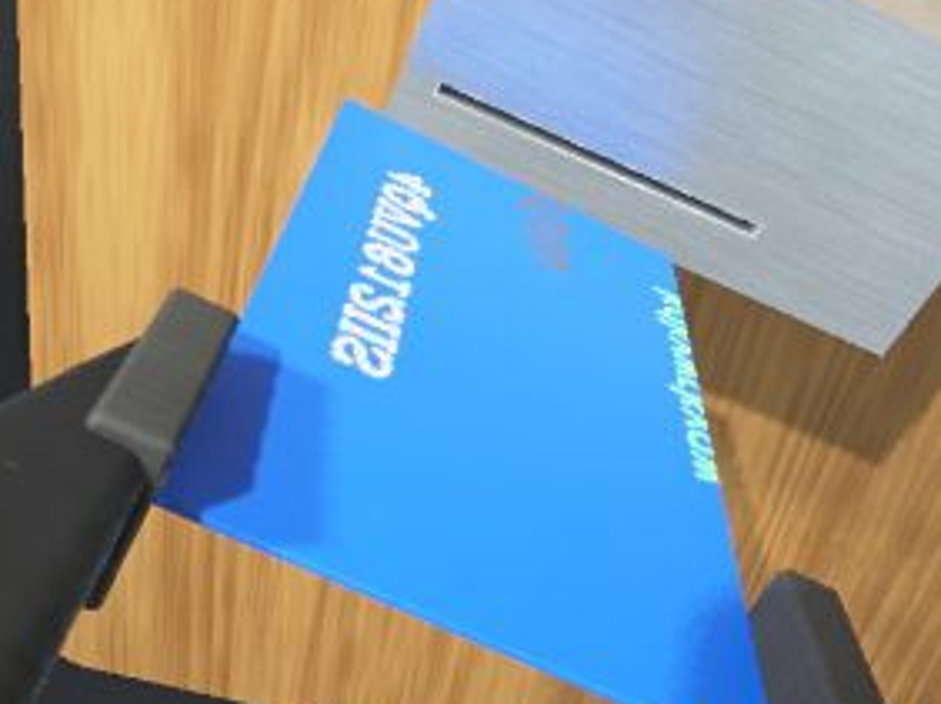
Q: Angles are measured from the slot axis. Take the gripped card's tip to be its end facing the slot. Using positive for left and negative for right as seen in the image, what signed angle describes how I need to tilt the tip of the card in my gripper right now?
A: -3°

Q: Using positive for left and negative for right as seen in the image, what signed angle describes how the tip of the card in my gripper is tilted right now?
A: 3°

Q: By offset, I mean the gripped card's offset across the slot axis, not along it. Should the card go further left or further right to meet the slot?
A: right

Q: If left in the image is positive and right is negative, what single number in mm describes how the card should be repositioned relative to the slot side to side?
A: -13.0 mm

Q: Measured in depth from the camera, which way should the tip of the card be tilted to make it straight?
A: Toward the camera

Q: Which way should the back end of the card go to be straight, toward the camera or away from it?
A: Away from the camera, by 2°.

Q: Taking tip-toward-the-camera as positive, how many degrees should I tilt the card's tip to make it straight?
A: 2 degrees

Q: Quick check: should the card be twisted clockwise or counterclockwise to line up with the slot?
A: counterclockwise

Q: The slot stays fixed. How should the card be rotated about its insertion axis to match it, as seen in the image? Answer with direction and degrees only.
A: counterclockwise 4 degrees
